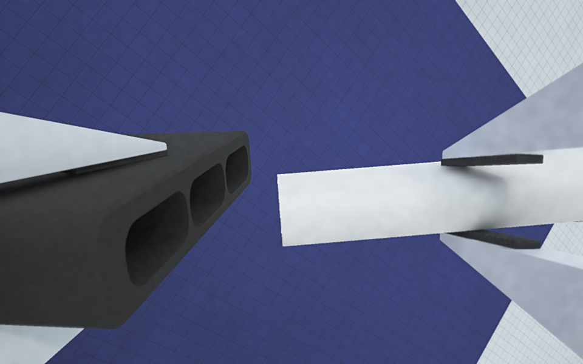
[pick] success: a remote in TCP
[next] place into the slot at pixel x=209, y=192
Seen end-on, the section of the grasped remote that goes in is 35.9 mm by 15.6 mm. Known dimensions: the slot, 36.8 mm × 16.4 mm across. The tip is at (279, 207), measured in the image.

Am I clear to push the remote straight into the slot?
Not yet. Tilt the remote's back end 4 deg down in the image and 10 deg towards the camera, pivoting on its tip. Shift the remote 4.9 mm up in the image and 12.9 mm away from the camera. Then slide it straight in.

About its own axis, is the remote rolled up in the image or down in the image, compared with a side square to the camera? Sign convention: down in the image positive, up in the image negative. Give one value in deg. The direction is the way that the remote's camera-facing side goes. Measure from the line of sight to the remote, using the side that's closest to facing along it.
17

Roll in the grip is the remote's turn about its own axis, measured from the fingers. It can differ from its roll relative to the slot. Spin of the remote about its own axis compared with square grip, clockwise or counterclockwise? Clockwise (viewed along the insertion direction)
counterclockwise
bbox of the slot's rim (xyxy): [189, 163, 225, 226]
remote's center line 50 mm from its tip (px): (437, 194)
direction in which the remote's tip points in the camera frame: [-1.00, 0.08, -0.03]
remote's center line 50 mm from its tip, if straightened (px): (446, 206)
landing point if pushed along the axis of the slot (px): (196, 207)
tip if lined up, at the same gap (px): (286, 192)
